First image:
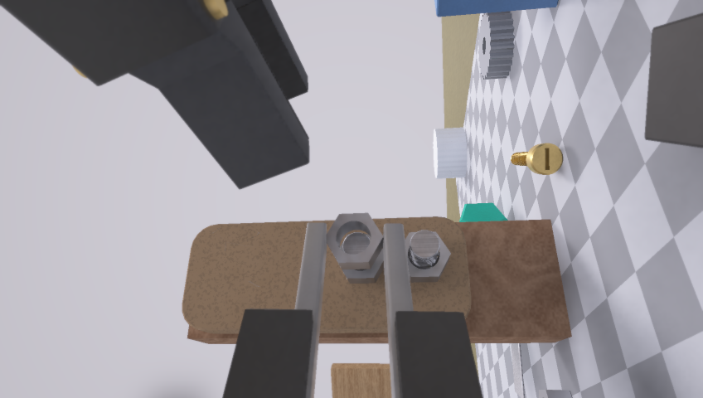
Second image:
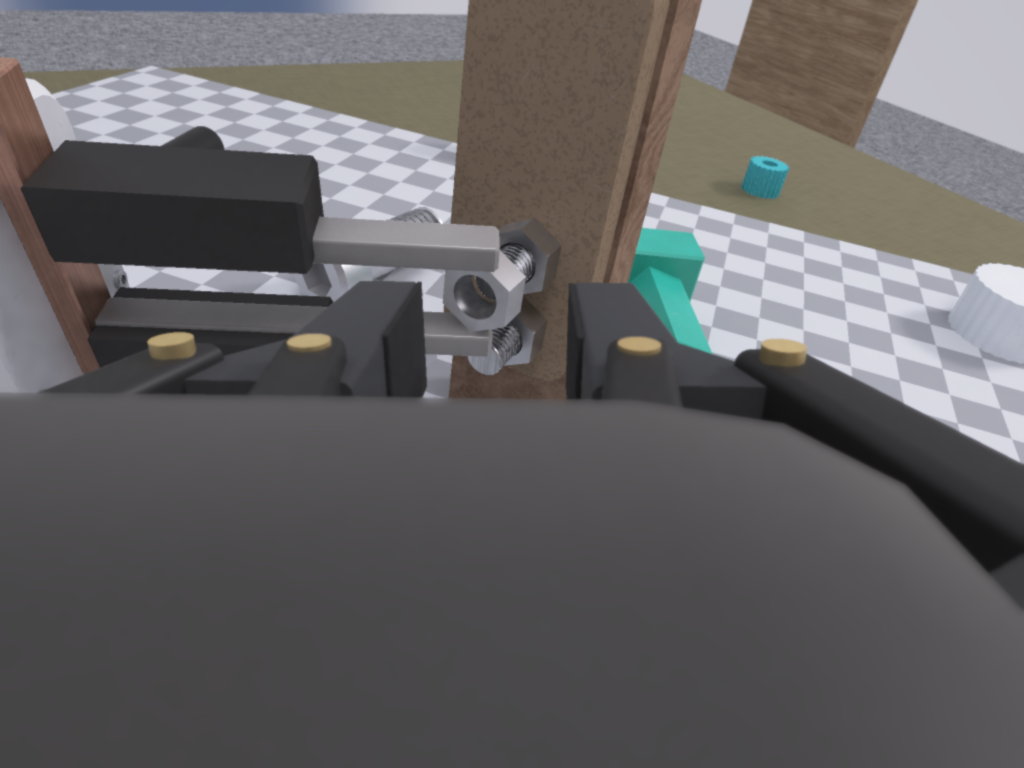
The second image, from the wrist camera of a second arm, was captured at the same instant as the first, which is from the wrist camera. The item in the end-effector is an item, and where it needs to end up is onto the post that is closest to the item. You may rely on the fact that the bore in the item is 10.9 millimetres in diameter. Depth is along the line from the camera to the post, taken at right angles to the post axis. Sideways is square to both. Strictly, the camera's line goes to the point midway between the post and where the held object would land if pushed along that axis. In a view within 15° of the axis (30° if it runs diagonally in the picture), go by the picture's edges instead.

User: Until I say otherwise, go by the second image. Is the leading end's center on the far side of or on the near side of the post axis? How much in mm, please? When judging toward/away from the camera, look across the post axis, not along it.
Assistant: Near side, 0.1 mm

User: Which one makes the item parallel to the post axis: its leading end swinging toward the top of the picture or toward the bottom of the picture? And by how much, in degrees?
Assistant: 0°

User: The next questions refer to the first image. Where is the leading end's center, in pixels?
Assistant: (356, 245)

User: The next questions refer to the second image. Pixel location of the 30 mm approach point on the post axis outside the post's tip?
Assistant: (422, 342)

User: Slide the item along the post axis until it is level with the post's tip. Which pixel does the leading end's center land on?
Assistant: (493, 282)

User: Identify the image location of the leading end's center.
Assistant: (492, 282)

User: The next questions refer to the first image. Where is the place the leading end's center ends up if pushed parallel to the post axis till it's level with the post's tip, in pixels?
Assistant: (356, 245)

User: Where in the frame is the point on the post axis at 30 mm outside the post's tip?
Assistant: (344, 211)

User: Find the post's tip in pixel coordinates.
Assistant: (356, 245)

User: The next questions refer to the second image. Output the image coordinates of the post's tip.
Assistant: (493, 282)

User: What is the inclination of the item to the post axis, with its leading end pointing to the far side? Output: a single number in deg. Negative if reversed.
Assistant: 0
